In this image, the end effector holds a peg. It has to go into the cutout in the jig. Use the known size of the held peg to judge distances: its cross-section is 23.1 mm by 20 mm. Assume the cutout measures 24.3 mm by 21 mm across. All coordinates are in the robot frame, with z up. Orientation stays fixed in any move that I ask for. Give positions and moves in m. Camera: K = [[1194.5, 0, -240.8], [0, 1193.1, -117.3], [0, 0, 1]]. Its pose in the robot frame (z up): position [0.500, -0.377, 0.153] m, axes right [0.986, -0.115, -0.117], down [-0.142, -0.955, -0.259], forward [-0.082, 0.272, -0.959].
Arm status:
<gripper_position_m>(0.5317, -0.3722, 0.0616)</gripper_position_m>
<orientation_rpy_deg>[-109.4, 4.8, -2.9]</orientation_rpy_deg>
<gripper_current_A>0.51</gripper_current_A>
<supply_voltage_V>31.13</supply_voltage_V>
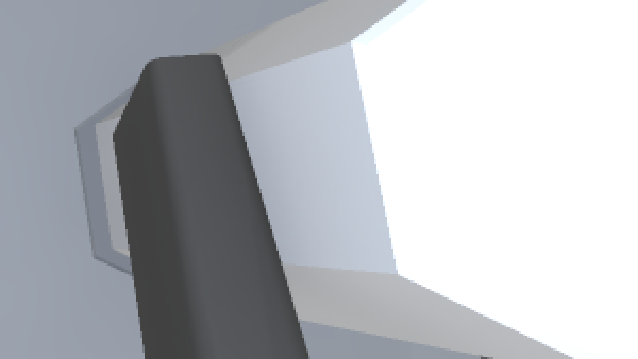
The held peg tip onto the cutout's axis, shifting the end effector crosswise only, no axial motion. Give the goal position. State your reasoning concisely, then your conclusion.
Now at (0.5317, -0.3722, 0.0616)
Move by (-0.0004, -0.0003, 0.0000)
x: 0.5317 - 0.0004 = 0.5313
y: -0.3722 - 0.0003 = -0.3725
z: 0.0616 + 0.0000 = 0.0616
So: (0.5313, -0.3725, 0.0616)
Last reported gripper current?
0.51 A
